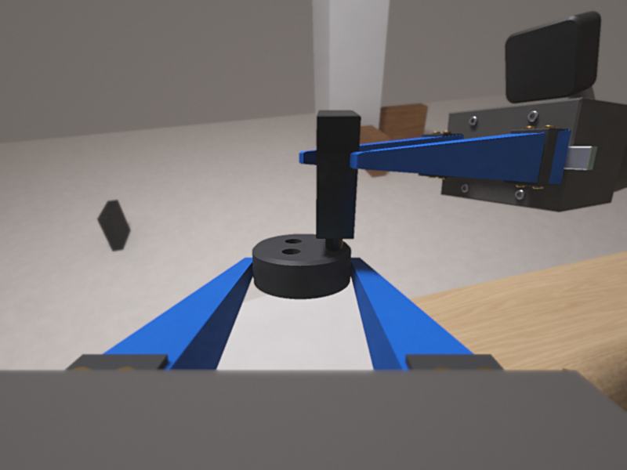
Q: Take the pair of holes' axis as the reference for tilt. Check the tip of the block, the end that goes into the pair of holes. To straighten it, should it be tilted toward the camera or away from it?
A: Toward the camera

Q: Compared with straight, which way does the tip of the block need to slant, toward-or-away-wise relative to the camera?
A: Toward the camera

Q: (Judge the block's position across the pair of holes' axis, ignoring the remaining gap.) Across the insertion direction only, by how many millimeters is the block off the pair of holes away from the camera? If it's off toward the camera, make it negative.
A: +2.8 mm

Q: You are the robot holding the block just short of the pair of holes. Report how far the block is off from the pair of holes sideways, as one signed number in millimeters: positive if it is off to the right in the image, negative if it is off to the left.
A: +19.0 mm

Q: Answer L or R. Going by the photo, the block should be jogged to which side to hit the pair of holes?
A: L

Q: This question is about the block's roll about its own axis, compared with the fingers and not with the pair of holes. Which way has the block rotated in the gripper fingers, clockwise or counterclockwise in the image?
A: Clockwise

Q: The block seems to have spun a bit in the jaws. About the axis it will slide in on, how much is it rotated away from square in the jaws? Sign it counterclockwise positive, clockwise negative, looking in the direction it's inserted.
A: -31°
